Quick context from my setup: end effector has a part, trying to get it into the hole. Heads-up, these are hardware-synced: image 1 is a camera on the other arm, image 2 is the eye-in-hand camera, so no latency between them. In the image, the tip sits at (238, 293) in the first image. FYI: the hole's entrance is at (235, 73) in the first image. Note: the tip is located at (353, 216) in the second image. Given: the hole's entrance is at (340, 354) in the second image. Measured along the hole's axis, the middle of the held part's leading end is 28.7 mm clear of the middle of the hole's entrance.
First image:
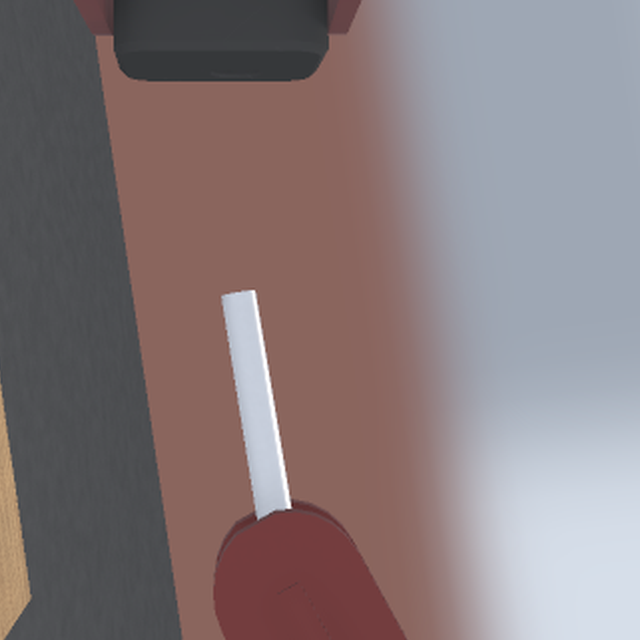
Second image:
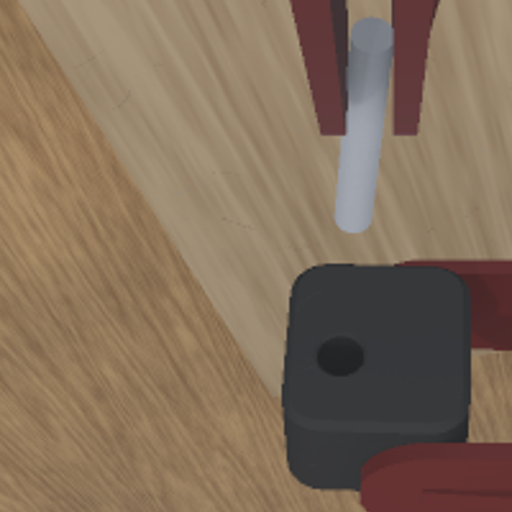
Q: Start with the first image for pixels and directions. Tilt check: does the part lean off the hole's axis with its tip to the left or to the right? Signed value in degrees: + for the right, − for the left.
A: -9.1
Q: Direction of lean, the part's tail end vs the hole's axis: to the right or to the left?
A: right
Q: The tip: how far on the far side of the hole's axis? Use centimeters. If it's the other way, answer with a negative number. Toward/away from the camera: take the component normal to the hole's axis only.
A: -0.21
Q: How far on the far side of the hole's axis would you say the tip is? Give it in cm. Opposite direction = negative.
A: -0.21
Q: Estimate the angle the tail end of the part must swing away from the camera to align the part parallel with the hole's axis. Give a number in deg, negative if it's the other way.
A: 4.0
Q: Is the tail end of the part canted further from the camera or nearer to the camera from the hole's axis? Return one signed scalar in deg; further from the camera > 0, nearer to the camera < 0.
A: -4.0
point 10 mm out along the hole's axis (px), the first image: (236, 148)
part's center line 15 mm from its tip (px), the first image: (258, 413)
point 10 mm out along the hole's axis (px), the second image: (338, 309)
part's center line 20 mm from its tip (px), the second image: (363, 123)
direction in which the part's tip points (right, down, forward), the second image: [-0.08, 0.50, 0.86]
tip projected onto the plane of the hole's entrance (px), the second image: (356, 355)
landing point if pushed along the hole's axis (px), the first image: (237, 70)
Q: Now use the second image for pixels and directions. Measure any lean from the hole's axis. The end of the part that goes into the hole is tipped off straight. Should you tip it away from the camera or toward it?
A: toward
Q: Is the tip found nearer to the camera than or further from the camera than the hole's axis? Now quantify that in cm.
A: 0.02 cm nearer
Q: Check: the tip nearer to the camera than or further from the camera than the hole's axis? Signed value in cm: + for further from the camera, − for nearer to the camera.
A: -0.02
